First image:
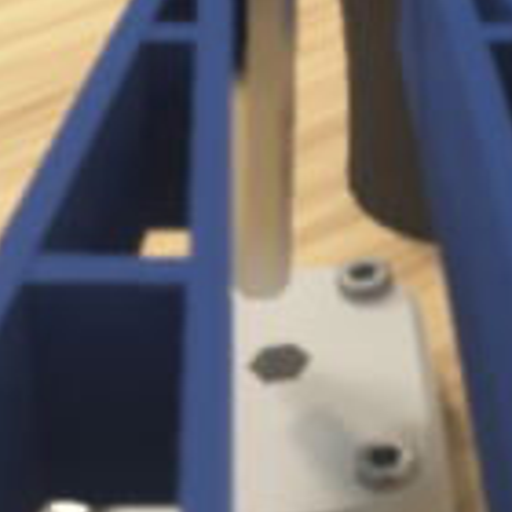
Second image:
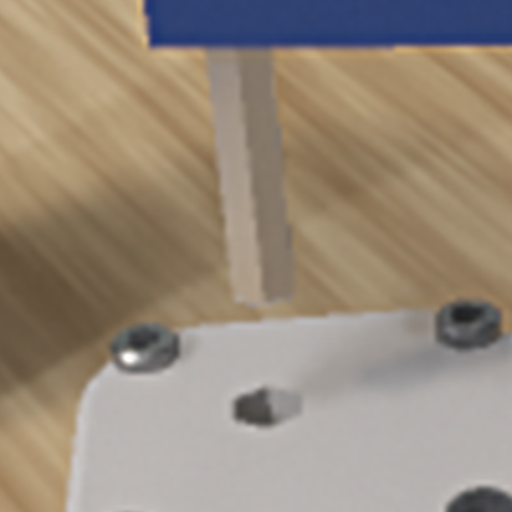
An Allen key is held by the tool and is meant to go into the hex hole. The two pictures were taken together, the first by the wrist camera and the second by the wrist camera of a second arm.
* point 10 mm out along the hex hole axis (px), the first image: [262, 283]
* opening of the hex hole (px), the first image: [279, 363]
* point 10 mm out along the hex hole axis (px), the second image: [253, 300]

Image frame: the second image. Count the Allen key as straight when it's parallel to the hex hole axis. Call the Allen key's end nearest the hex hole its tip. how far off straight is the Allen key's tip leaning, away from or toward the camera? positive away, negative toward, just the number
-10°
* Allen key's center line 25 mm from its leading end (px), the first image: [263, 50]
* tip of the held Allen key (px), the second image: [265, 294]
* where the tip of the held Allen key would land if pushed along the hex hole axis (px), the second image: [278, 406]
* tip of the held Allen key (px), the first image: [260, 285]
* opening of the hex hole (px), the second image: [267, 406]
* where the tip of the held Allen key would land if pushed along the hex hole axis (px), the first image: [278, 369]
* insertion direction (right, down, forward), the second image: [0.07, 0.78, 0.62]

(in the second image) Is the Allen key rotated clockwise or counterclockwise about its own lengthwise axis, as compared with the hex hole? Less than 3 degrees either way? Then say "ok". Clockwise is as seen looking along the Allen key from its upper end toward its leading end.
ok
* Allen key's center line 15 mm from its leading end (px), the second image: [245, 110]
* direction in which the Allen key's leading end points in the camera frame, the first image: [0.00, 0.92, 0.40]
